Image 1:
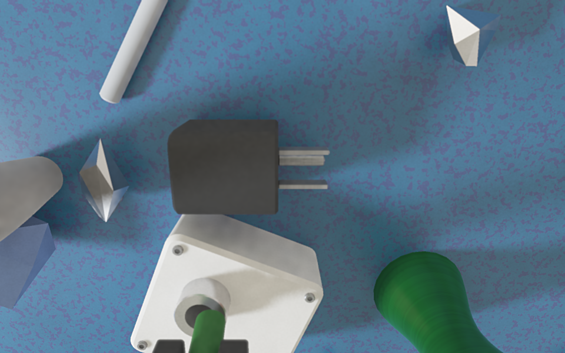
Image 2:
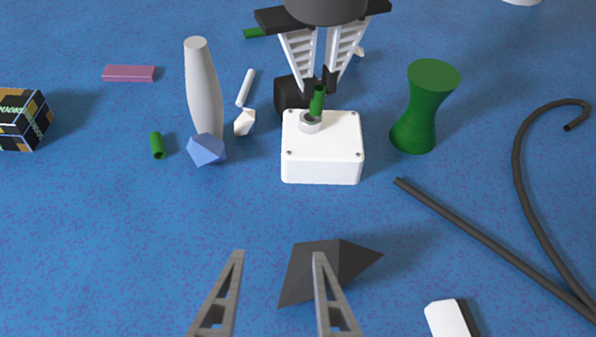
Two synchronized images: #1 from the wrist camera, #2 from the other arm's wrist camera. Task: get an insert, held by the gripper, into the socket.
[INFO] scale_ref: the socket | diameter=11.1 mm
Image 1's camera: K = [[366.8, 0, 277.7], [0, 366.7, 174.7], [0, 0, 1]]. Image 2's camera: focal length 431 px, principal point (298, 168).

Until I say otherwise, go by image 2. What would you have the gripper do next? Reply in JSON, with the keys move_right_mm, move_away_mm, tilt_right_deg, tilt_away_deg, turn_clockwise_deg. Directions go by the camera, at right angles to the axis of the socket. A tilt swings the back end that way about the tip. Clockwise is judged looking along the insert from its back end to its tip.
{"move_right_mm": -3.7, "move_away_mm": -2.5, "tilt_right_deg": -3, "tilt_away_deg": -2, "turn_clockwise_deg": 0}
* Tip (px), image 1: (210, 322)
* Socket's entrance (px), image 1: (200, 317)
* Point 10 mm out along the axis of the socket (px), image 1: (194, 337)
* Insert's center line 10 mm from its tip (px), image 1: (207, 343)
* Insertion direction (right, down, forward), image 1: [0.00, -0.30, 0.95]
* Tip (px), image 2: (315, 112)
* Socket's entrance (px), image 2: (310, 116)
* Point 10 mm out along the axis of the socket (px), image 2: (311, 107)
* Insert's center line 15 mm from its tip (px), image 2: (317, 97)
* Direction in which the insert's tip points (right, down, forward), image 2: [-0.08, 0.66, 0.75]
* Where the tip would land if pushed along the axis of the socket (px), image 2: (315, 115)
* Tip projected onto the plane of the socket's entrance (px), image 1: (212, 316)
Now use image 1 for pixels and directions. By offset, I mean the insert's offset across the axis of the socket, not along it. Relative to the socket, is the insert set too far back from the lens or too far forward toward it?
Too far forward toward the lens, 1.8 mm.
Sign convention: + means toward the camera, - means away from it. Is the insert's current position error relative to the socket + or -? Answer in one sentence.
The error is +.
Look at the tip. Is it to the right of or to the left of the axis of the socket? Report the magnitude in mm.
Right, 4.1 mm
